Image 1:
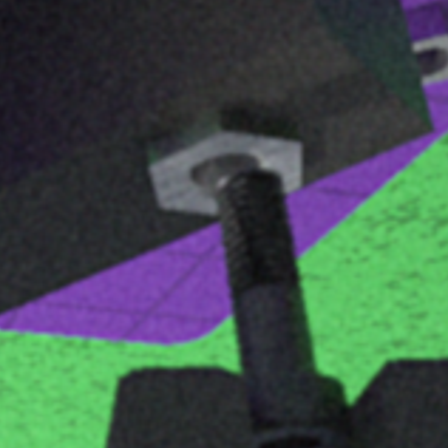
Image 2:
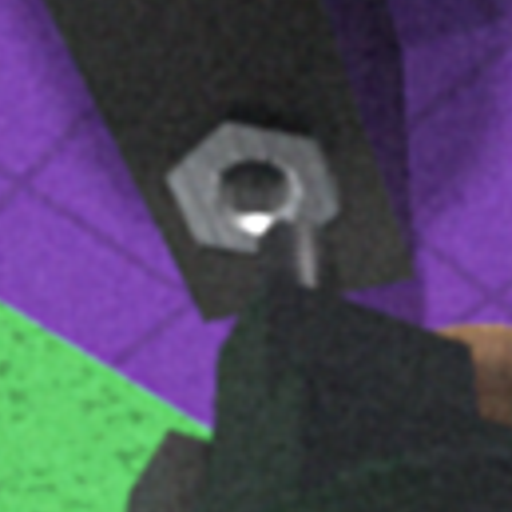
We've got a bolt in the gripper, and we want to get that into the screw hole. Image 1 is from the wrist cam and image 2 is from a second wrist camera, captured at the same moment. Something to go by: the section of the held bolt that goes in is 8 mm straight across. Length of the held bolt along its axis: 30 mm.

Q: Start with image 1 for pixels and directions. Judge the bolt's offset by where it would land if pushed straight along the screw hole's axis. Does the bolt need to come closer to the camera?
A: No.

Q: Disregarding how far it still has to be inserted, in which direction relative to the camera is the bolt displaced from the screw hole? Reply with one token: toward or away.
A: toward

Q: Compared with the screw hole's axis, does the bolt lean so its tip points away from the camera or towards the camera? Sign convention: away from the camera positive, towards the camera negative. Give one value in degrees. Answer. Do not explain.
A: 1

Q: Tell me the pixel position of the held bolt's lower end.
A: [248, 184]

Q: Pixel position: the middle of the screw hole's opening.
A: [227, 177]

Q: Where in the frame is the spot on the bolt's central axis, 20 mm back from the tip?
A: [275, 348]

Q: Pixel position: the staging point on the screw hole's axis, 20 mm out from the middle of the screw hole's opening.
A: [249, 332]

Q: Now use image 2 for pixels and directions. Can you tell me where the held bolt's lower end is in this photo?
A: [291, 240]

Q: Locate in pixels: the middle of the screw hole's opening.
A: [254, 193]

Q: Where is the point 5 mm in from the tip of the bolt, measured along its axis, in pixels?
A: [290, 271]

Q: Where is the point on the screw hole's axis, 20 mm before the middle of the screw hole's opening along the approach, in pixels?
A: [247, 318]

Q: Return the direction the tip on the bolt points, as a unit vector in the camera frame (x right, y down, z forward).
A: [0.00, -0.75, 0.66]

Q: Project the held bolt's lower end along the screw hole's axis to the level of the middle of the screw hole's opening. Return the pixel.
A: [292, 216]

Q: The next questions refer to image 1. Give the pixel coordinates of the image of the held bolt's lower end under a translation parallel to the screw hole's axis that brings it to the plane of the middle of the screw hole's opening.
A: [244, 152]

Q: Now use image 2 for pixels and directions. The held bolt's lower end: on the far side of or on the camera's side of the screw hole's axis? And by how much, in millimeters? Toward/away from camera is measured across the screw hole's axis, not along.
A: 3 mm to the far side
